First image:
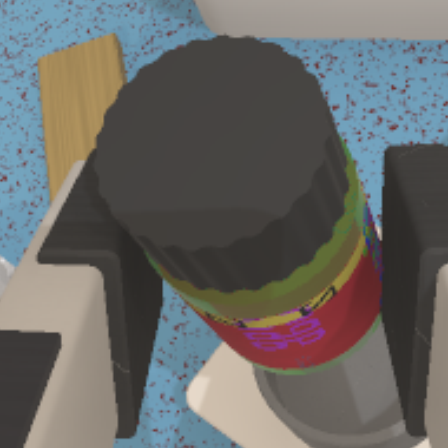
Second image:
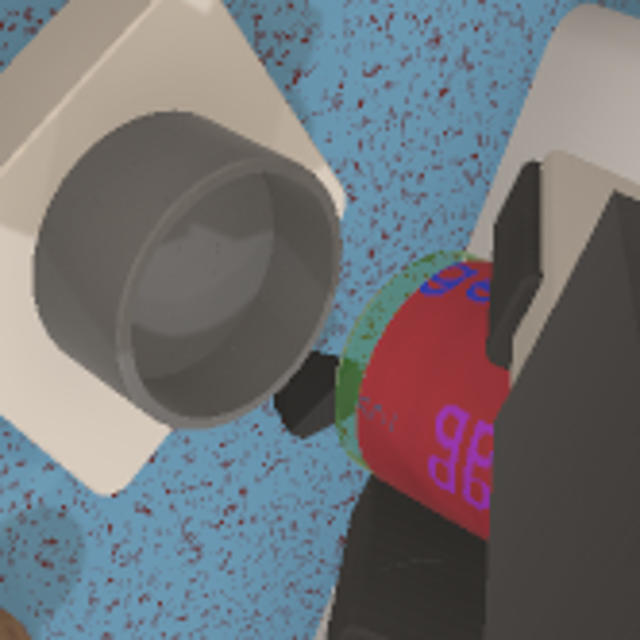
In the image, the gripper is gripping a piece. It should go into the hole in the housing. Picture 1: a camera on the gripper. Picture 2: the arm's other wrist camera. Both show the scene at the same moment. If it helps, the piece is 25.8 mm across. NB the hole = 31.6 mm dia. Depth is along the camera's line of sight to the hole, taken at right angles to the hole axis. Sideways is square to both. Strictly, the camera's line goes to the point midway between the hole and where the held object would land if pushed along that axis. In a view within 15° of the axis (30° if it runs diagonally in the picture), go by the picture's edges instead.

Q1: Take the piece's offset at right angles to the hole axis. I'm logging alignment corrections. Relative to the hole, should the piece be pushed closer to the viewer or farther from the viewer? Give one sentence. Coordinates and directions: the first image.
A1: It should be pushed closer to the viewer.
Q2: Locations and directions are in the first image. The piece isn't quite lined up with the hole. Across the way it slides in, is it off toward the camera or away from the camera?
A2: away
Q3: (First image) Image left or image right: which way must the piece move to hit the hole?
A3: Image right
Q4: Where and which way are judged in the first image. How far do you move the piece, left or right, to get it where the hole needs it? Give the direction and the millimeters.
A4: 3 mm right
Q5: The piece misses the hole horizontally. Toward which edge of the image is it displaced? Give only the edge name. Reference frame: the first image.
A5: left
